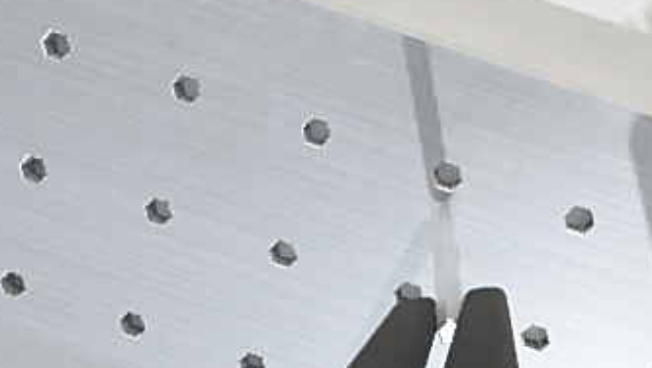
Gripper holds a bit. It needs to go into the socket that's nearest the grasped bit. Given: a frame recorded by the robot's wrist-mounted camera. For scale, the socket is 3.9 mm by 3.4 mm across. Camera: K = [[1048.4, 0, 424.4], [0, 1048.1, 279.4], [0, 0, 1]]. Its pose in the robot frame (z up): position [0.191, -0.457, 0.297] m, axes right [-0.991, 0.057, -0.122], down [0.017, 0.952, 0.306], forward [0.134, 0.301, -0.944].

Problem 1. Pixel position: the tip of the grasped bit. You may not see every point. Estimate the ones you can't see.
(442, 211)
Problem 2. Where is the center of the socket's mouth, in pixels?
(447, 176)
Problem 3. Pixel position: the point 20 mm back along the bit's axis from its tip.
(447, 268)
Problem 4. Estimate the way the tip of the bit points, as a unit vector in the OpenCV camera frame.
[-0.01, -0.38, 0.92]
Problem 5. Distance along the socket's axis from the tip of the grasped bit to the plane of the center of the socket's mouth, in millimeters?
Unclear when looking along the axis: about 0 to 9 mm. A look from the side would help.
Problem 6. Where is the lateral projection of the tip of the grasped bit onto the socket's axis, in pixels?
(446, 179)
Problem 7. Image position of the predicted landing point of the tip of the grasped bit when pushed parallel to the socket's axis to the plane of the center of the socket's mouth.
(444, 208)
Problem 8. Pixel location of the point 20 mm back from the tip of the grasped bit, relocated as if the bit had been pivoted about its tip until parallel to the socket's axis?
(424, 254)
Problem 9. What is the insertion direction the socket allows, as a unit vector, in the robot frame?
[0.00, 0.00, -1.00]
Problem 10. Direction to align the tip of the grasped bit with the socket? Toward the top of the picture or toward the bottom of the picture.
Up
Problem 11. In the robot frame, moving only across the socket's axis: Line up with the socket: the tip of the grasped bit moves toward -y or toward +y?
-y
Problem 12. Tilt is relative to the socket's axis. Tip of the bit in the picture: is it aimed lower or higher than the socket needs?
higher
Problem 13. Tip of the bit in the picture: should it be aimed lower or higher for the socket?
lower
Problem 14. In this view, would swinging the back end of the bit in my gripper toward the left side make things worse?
No
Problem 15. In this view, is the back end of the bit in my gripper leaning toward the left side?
No
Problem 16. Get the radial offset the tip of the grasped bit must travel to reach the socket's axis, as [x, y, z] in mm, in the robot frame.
[-0.6, -4.3, 0.0]
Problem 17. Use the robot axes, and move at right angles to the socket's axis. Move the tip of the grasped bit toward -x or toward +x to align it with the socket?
-x
